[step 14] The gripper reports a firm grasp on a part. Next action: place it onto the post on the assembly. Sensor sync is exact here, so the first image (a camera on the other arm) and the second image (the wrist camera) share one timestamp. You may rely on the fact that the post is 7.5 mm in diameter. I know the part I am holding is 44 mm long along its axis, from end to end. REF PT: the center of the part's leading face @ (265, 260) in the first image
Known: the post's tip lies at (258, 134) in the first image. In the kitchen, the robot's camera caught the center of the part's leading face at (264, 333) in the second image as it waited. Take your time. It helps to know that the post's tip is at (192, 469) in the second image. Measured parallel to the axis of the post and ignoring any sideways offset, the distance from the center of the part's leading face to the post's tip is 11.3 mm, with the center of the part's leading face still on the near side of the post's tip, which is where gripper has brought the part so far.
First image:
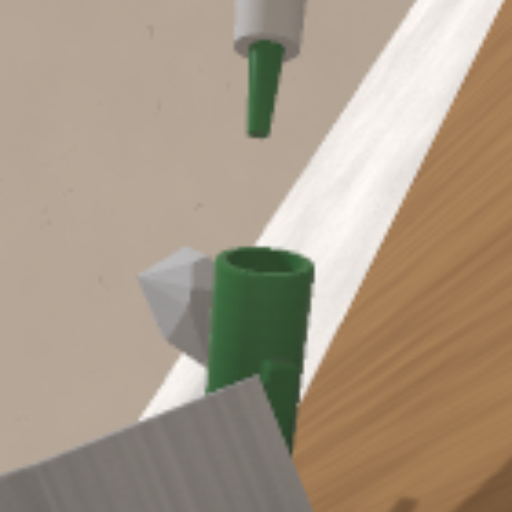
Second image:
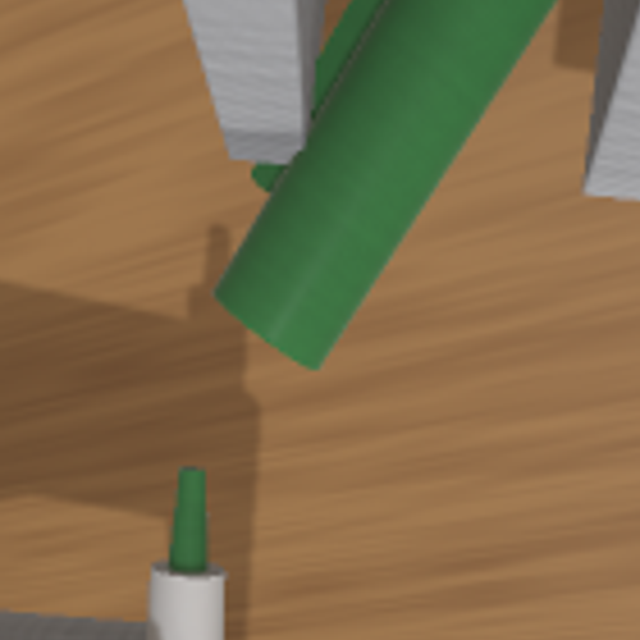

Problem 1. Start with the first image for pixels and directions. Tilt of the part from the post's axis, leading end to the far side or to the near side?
Near side
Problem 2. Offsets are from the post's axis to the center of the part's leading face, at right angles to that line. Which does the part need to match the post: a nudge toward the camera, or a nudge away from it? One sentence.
It needs a nudge toward the camera.
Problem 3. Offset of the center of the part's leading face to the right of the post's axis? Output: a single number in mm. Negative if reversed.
+2
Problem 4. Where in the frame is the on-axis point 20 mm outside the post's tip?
(238, 331)
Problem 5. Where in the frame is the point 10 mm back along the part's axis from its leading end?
(256, 348)
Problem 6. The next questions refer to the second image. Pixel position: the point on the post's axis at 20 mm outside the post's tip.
(203, 211)
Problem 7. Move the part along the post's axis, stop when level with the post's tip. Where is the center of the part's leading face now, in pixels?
(255, 471)
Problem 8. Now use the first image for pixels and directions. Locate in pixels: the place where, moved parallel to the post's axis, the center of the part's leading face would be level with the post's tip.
(275, 154)
